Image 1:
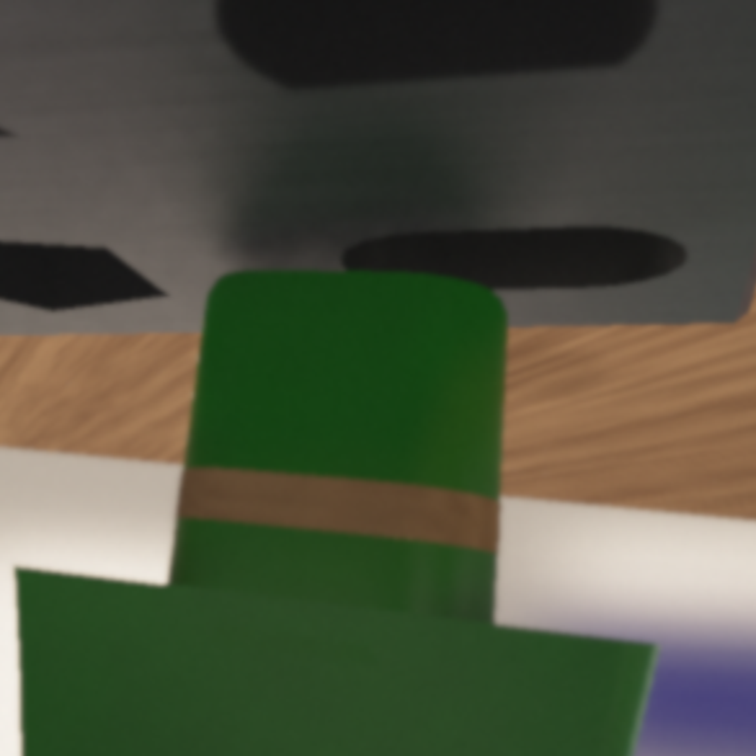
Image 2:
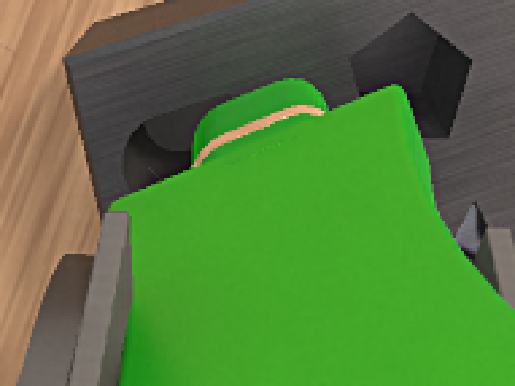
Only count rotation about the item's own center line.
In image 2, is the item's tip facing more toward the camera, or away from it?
away
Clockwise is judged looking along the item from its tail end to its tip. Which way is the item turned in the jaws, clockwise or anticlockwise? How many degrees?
23° anticlockwise
